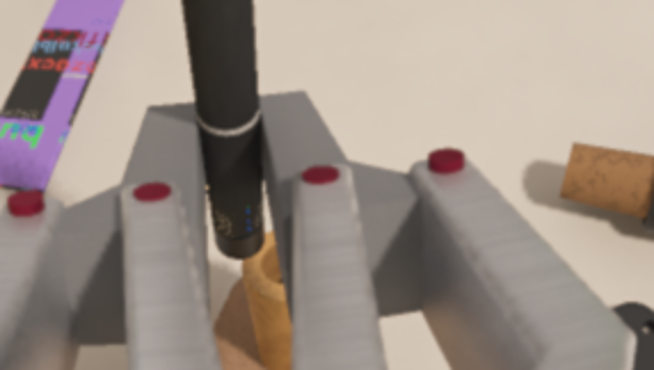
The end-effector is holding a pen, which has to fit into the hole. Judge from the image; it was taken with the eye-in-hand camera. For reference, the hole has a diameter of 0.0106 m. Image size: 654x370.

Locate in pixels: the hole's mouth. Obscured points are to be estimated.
(287, 262)

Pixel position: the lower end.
(240, 240)

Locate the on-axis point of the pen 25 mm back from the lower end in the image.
(233, 169)

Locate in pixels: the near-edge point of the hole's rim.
(291, 284)

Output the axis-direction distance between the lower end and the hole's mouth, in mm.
12 mm

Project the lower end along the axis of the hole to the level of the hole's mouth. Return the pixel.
(247, 273)

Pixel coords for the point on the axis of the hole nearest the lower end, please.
(282, 229)

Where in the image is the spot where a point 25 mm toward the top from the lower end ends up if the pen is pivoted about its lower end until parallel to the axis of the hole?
(222, 156)

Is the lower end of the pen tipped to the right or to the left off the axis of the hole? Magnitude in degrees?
left, 3.4°

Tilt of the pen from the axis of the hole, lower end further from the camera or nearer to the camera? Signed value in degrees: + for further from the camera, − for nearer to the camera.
7.2

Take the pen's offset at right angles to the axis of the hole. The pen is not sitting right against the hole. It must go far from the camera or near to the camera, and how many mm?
Far from the camera, by 1 mm.

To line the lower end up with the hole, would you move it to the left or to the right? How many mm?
right, 8 mm

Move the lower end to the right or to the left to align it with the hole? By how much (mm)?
right, 8 mm
